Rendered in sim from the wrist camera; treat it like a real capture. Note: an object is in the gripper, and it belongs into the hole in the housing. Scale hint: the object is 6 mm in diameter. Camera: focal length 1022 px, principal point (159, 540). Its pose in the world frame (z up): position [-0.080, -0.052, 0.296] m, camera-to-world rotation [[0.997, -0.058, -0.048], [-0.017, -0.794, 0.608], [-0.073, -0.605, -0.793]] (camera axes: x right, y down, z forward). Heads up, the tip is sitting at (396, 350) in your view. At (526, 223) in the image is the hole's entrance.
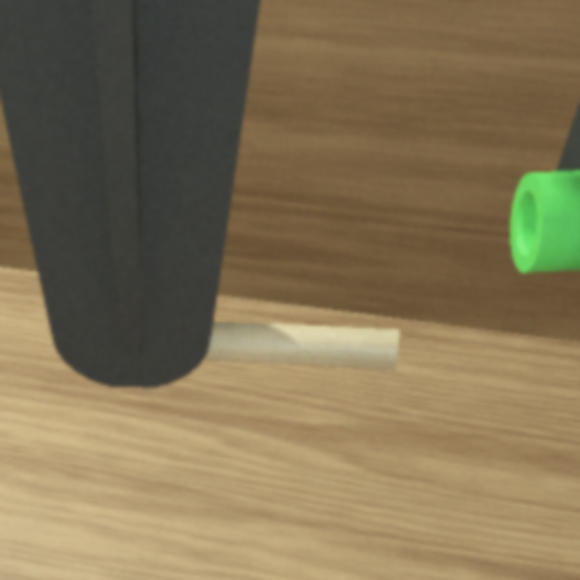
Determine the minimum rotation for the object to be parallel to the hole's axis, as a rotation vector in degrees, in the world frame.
[0, 2, 11]
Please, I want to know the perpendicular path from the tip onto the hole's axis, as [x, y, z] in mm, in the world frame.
[0.7, -4.1, 24.6]
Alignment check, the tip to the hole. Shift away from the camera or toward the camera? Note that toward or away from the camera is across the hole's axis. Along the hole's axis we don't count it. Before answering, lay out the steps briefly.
Tip at (396, 350), hole at (526, 223)
Gap along the axis ≈ 12.4 mm
Pushed straight in, it lands at (480, 346)
Its miss has a component of 42.2 px away from the camera
Scale that way ≈ 2.24 px/mm
Offset = 42.2 / 2.24 = 18.8 mm
Answer: Toward
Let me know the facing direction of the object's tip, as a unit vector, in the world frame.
[0.98, -0.18, 0.01]
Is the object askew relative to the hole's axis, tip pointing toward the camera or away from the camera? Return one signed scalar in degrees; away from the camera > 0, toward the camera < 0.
-10
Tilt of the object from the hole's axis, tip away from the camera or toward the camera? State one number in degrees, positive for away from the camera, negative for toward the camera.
-10
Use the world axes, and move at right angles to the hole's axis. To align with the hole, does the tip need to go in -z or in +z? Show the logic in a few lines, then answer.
Move down in the image ≈ -16.3 mm, along [-0.02, -0.64, -0.77]
Move away from the camera ≈ -18.9 mm, along [-0.02, 0.77, -0.64]
z: -16.3 × -0.77 + -18.9 × -0.64 = 24.6 mm
Answer: +z
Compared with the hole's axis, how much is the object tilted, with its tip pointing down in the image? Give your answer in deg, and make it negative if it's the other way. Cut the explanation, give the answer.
5
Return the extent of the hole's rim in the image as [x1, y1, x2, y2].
[517, 196, 535, 250]
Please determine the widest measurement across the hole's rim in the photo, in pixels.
55 px
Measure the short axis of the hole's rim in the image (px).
17 px
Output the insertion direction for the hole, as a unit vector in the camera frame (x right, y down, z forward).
[1.00, -0.04, -0.02]
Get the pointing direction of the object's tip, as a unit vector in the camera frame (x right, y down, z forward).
[0.98, 0.08, -0.17]
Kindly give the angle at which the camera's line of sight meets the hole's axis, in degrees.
72°
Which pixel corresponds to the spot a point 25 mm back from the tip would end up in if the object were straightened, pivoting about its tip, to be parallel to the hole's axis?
(230, 357)
